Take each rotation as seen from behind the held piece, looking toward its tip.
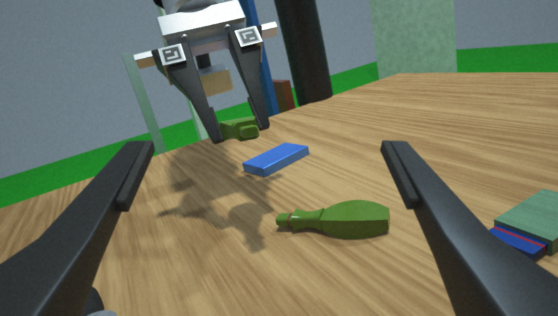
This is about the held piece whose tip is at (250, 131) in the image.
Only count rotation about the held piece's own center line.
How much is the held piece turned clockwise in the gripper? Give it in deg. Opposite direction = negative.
-5.9
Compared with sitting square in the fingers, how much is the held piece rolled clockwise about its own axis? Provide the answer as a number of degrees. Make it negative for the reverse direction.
-5.9
